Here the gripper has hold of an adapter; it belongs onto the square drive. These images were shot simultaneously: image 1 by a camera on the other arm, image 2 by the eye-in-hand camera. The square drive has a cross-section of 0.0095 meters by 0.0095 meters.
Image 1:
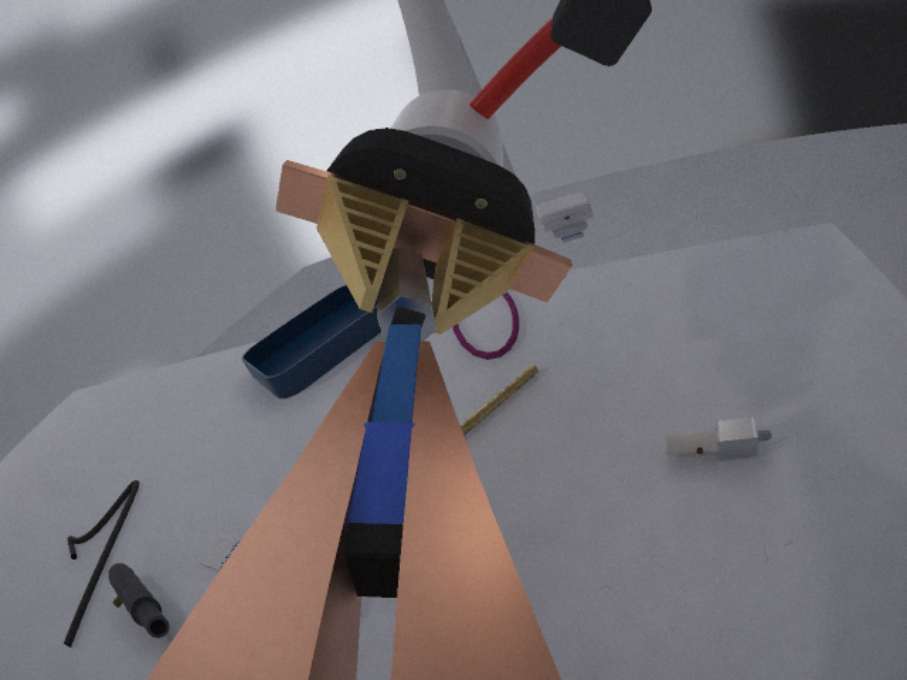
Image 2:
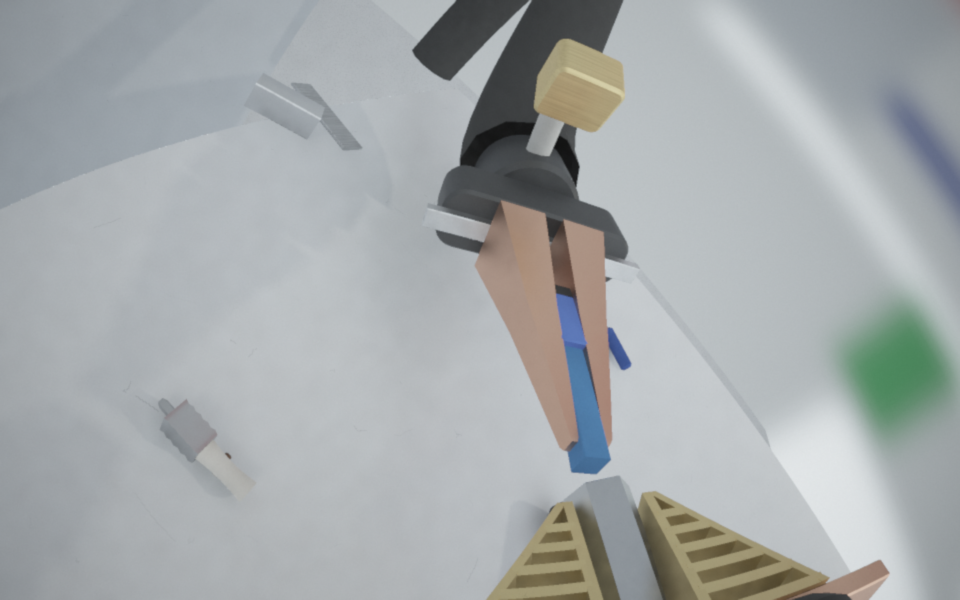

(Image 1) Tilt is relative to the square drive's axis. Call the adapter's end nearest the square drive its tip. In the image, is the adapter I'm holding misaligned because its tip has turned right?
Yes

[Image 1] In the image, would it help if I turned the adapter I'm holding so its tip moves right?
No
